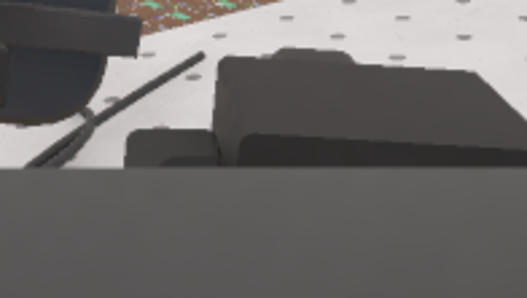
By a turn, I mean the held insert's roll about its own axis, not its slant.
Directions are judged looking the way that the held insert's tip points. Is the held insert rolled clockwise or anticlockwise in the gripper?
Clockwise
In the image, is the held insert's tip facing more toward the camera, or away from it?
Away
